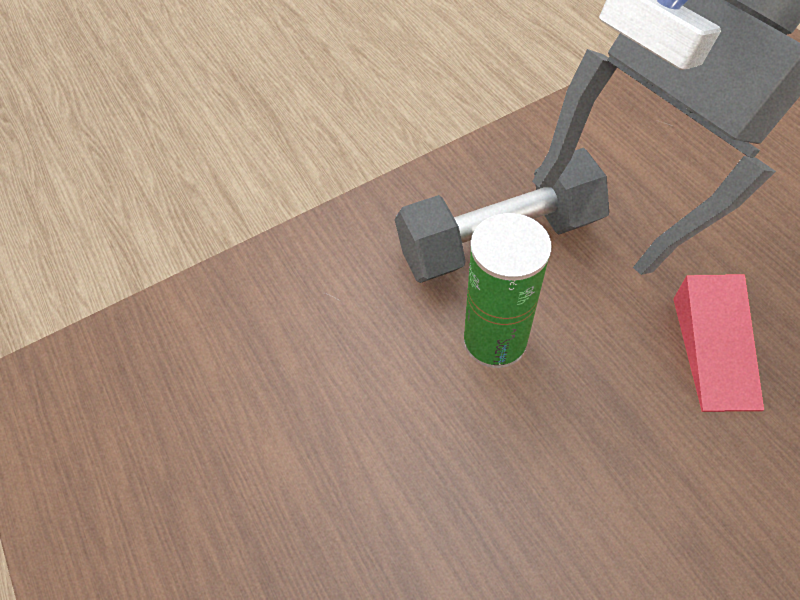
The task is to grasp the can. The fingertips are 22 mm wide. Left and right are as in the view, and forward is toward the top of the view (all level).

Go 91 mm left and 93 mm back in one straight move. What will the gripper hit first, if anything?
Nothing
